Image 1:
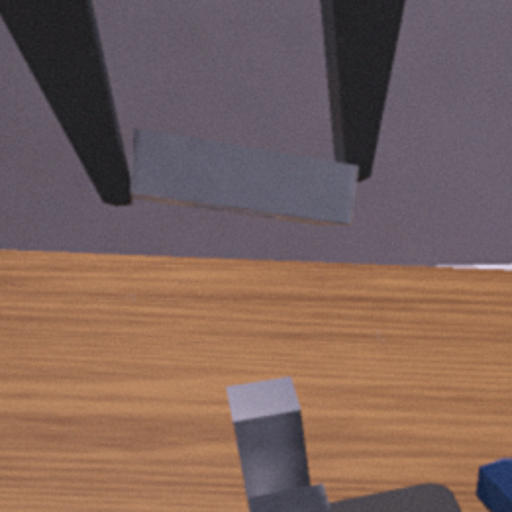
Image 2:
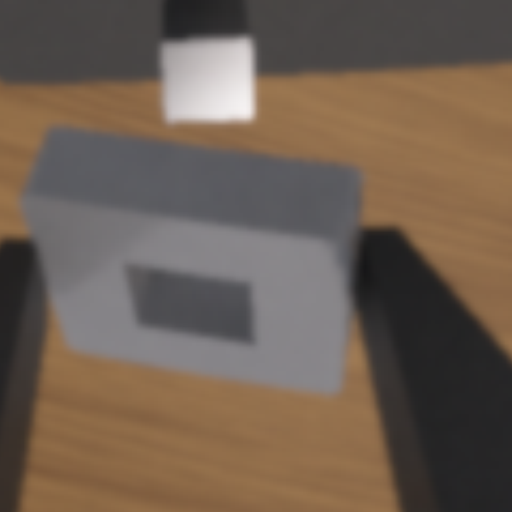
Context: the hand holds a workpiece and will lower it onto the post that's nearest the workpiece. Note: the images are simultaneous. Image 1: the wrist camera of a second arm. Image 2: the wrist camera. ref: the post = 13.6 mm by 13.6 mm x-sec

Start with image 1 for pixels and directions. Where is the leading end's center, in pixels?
(237, 211)
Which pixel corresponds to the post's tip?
(263, 398)
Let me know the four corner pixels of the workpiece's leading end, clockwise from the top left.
(129, 192), (354, 225), (319, 225), (131, 198)
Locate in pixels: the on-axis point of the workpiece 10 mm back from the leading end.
(241, 157)
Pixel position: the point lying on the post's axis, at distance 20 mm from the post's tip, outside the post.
(249, 314)
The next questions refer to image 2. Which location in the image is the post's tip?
(207, 80)
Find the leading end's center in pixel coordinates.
(210, 235)
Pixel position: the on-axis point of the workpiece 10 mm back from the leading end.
(191, 303)
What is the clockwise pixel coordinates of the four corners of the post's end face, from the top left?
(161, 42), (250, 39), (251, 117), (165, 120)
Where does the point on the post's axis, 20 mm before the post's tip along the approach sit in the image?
(211, 143)
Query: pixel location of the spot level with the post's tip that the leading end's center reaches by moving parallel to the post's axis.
(203, 89)
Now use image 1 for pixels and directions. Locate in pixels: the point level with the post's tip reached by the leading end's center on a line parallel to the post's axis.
(265, 393)
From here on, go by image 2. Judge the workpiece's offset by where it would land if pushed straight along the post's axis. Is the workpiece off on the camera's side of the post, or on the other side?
the other side
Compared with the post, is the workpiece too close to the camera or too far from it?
Too far
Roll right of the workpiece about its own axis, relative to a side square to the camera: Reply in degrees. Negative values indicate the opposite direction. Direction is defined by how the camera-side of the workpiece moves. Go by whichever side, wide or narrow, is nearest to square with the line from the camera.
-12
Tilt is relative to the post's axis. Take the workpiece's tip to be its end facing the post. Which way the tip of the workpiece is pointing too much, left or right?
It points too much to the right.
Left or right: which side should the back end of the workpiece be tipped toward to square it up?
Right
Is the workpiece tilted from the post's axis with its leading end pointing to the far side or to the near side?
Near side
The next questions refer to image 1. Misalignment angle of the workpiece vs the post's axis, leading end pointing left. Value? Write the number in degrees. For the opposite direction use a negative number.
14
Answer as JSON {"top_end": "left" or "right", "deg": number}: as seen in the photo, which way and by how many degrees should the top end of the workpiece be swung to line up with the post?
{"top_end": "left", "deg": 14}
